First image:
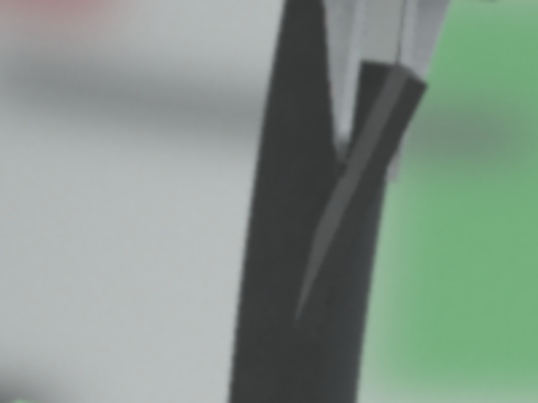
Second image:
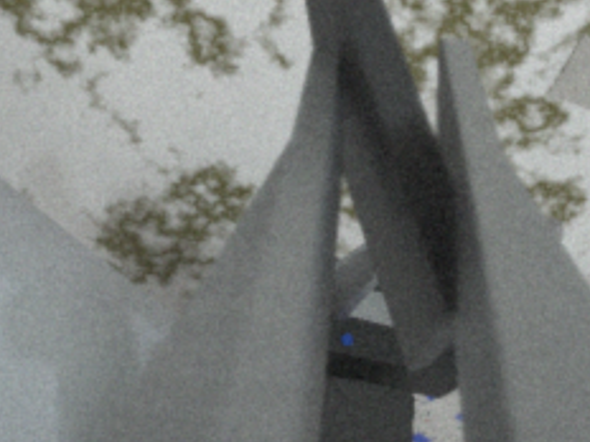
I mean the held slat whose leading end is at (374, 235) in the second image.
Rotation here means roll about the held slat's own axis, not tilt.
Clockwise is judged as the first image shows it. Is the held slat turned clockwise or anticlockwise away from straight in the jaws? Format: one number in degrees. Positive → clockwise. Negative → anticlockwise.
18
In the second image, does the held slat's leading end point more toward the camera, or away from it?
away
